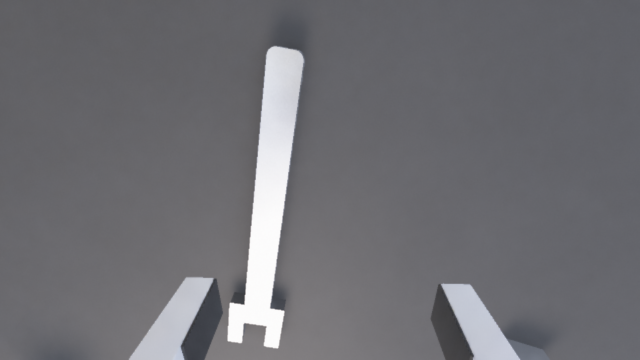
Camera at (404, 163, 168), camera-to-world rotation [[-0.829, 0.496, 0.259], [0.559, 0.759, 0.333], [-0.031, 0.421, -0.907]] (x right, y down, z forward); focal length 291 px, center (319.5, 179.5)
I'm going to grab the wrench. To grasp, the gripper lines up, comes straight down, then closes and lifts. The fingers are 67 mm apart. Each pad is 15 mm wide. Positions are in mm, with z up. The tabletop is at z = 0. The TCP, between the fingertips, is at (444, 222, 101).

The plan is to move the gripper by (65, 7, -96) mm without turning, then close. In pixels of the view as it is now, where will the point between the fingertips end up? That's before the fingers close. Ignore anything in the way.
(253, 230)

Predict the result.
It's held firmly, and lifts cleanly.

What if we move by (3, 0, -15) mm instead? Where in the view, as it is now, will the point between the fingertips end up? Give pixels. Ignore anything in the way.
(318, 270)

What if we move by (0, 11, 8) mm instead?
(345, 342)

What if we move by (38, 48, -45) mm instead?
(317, 315)

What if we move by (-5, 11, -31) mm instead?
(350, 251)
